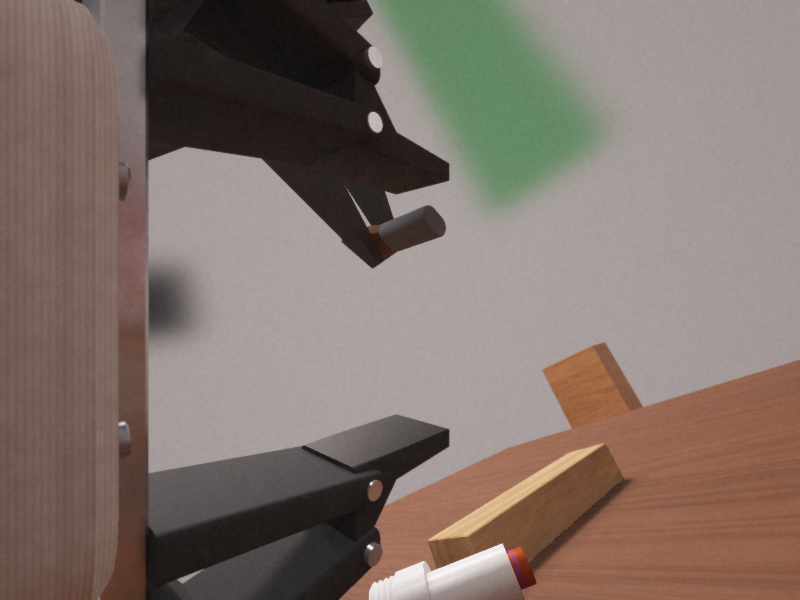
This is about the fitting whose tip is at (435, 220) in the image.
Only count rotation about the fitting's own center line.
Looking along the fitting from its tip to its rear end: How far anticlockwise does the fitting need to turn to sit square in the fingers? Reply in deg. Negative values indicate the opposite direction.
-22
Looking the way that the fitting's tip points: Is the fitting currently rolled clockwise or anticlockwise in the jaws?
Clockwise
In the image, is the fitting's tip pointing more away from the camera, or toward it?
Toward
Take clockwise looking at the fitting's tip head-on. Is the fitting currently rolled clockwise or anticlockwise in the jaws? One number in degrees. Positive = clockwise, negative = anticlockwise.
-22
